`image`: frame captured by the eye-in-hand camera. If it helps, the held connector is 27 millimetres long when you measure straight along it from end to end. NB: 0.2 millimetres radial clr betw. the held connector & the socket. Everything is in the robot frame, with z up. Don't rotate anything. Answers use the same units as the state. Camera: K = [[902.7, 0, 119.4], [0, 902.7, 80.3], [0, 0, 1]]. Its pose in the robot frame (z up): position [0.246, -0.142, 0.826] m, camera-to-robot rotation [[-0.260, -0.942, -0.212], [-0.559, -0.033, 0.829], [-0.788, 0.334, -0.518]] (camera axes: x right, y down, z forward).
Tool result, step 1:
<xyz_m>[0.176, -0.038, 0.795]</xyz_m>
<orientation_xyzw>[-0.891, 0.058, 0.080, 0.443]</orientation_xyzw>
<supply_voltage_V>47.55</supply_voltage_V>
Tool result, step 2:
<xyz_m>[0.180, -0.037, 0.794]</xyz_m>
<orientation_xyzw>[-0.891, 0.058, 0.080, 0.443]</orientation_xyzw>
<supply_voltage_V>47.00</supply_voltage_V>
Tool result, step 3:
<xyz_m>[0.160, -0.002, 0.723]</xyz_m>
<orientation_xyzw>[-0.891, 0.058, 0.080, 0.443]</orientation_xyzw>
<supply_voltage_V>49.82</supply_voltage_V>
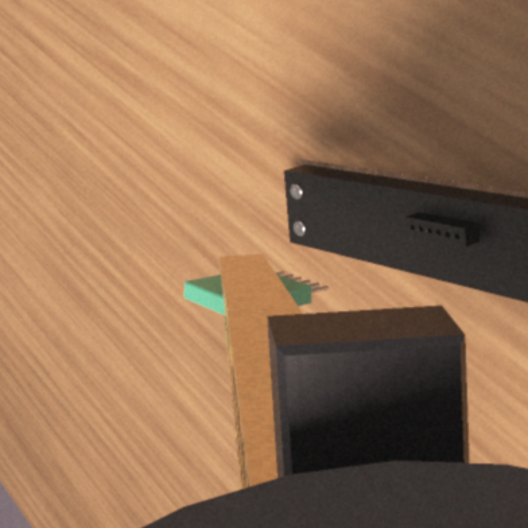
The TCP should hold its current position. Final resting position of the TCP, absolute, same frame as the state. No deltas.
[0.160, -0.002, 0.723]

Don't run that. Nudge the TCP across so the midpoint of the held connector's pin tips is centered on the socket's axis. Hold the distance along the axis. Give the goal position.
[0.160, -0.002, 0.723]
